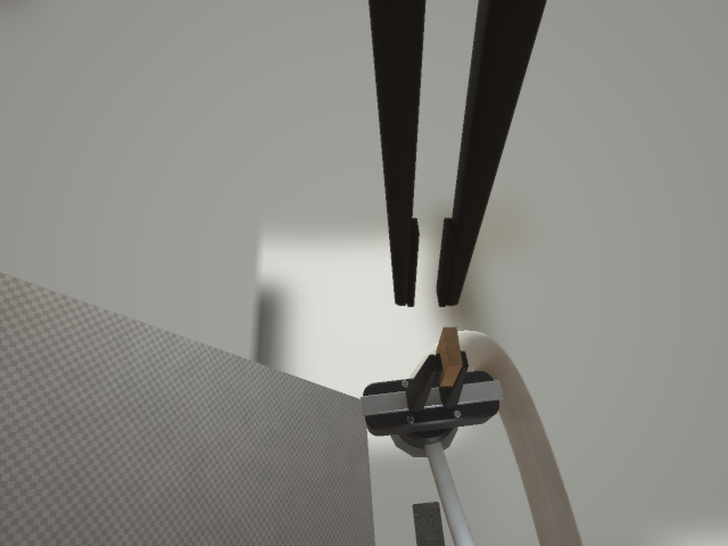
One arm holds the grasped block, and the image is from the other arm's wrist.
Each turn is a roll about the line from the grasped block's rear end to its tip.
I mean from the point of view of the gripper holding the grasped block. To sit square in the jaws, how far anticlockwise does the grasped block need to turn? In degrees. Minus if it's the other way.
-4
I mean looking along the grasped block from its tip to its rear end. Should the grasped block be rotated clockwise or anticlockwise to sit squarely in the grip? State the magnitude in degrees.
Anticlockwise, 4°
